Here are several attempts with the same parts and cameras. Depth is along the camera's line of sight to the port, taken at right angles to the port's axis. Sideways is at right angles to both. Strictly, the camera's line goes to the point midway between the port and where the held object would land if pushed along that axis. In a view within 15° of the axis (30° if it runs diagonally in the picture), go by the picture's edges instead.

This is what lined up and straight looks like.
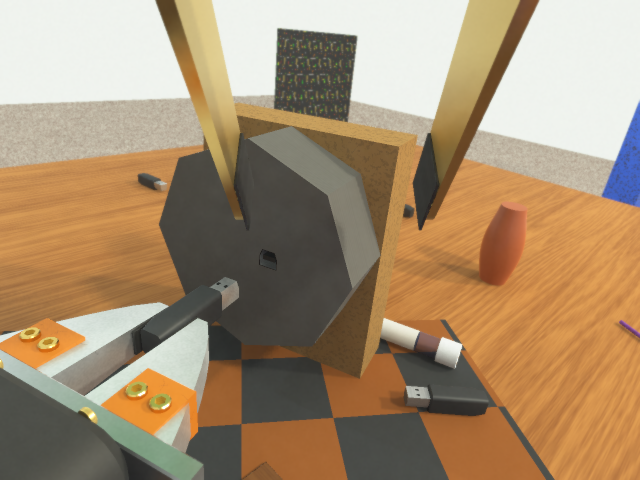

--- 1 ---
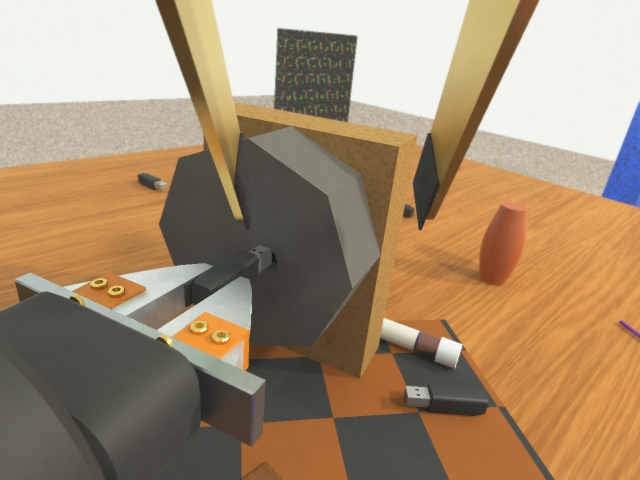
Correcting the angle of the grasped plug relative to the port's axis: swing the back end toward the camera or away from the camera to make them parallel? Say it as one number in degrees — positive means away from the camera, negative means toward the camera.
1
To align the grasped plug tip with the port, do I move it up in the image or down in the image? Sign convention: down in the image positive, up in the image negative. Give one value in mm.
3.0
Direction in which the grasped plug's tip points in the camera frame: [0.43, -0.34, 0.83]
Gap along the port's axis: 3.3 mm

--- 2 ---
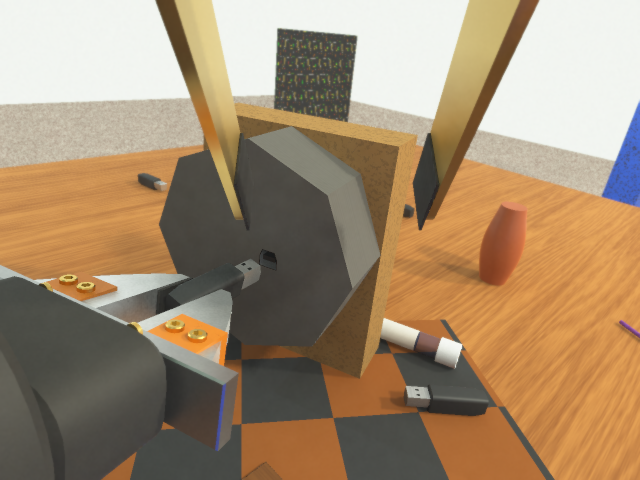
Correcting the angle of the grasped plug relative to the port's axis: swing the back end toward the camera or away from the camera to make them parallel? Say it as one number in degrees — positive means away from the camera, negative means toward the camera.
-4
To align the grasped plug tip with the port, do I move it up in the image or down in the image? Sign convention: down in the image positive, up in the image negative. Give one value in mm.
0.4
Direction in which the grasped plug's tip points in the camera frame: [0.56, -0.29, 0.78]
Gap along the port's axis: 12.5 mm

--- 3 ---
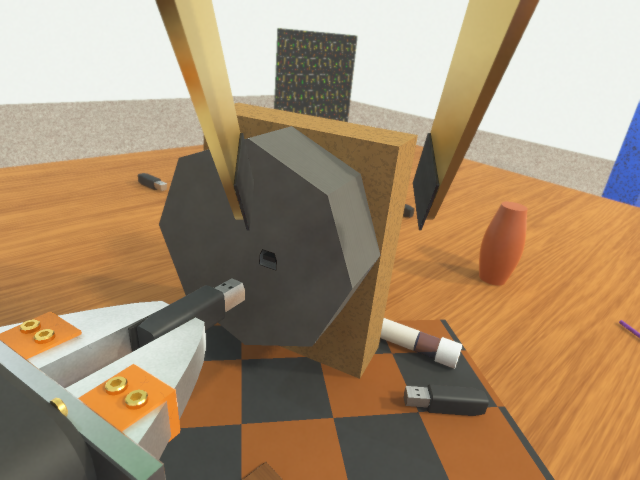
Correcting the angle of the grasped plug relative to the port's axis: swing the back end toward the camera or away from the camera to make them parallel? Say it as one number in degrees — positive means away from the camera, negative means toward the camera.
-5
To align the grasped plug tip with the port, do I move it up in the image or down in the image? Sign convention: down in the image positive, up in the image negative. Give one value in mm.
-2.1
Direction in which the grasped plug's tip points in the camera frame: [0.54, -0.32, 0.78]
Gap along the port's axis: 28.5 mm

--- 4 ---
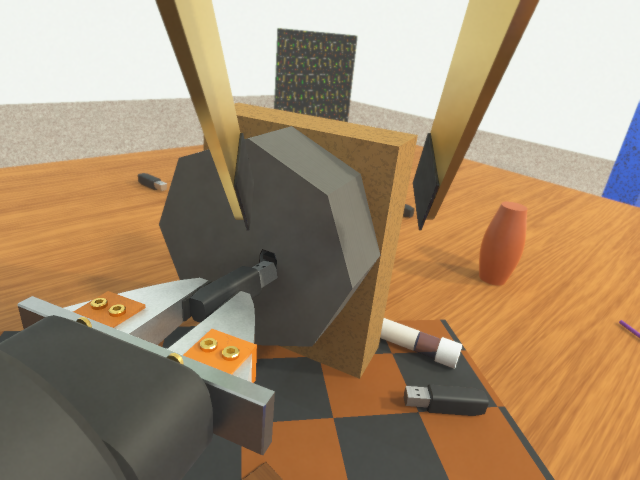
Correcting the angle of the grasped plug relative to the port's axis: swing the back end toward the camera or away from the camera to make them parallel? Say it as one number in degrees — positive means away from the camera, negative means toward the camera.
-5
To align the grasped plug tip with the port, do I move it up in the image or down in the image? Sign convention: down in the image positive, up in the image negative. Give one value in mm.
-3.9
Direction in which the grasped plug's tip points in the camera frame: [0.55, -0.33, 0.77]
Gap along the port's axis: 2.3 mm

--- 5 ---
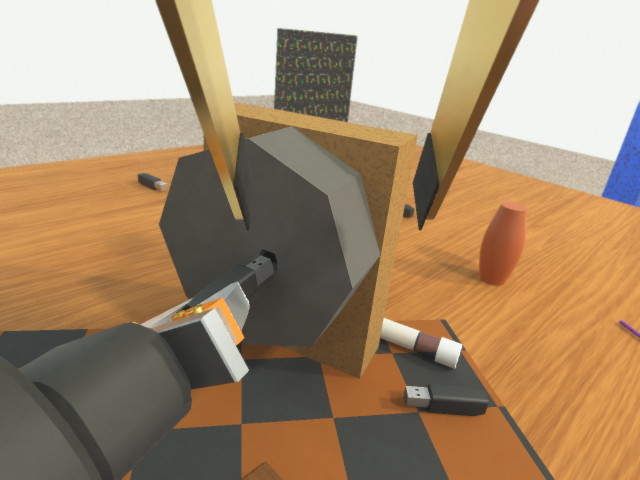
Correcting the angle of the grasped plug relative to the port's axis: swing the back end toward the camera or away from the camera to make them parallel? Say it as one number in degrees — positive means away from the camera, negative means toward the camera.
-12
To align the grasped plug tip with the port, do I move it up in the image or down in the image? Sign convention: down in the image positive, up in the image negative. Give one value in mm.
-1.1
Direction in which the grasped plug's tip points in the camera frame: [0.57, -0.46, 0.68]
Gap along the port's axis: 1.2 mm

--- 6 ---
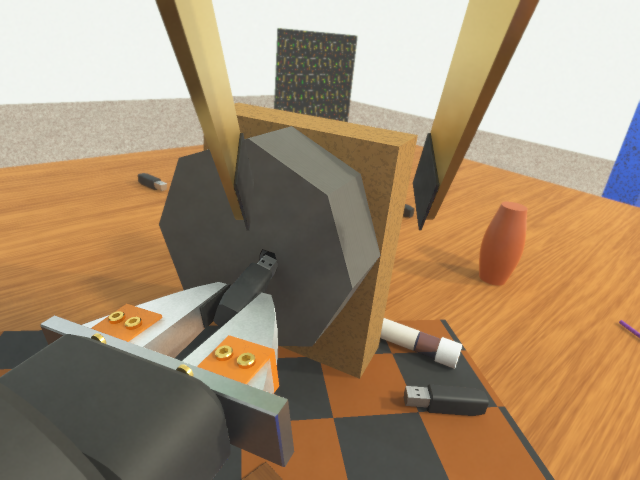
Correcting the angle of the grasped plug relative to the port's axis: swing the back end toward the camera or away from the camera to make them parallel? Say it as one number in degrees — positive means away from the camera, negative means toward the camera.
7
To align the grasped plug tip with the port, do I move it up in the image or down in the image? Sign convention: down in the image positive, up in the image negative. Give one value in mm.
-1.8
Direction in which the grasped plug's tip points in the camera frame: [0.26, -0.42, 0.87]
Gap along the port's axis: 3.4 mm

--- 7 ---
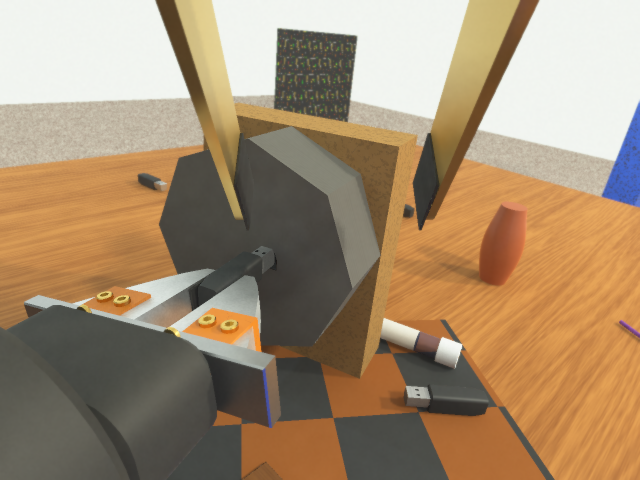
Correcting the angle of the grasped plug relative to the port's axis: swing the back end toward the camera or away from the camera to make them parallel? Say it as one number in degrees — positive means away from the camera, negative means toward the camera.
1
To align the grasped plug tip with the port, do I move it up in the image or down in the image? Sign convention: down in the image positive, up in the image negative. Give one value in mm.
2.1
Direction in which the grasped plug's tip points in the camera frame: [0.41, -0.36, 0.84]
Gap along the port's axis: 2.0 mm
